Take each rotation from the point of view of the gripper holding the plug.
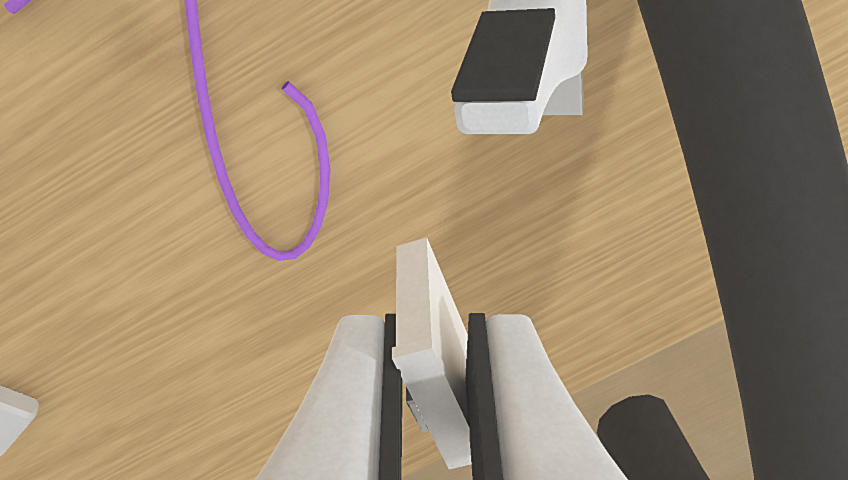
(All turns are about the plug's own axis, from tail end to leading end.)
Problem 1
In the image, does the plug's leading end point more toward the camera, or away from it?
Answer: away
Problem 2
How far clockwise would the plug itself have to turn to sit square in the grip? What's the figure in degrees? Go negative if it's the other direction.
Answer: 19
